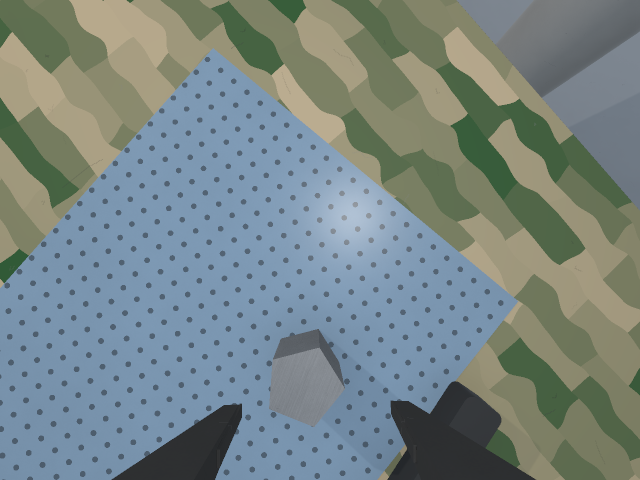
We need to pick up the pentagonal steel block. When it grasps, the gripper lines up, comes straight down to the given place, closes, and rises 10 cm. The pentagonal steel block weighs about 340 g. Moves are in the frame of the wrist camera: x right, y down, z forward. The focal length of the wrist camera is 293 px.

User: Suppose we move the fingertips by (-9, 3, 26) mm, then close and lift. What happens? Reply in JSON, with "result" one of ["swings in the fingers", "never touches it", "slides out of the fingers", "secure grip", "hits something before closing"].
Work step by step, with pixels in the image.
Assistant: Open fingertips: (237, 387) and (361, 385)
Their height above the table: 44 mm
Way in: clear.
Between the pads: nothing. They close 6 mm short of it.
Answer: {"result": "never touches it"}

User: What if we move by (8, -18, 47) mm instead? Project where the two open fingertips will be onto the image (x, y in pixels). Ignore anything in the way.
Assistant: (277, 333) and (385, 331)

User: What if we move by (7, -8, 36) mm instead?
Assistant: (272, 356) and (387, 354)

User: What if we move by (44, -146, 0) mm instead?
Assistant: (346, 64) and (494, 64)

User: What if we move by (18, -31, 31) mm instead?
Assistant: (292, 318) and (410, 316)

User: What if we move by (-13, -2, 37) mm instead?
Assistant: (235, 367) and (350, 365)

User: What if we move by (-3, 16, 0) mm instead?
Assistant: (234, 448) and (382, 445)

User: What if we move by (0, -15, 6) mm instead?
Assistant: (245, 368) and (387, 365)

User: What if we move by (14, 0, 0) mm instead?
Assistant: (274, 410) and (422, 406)
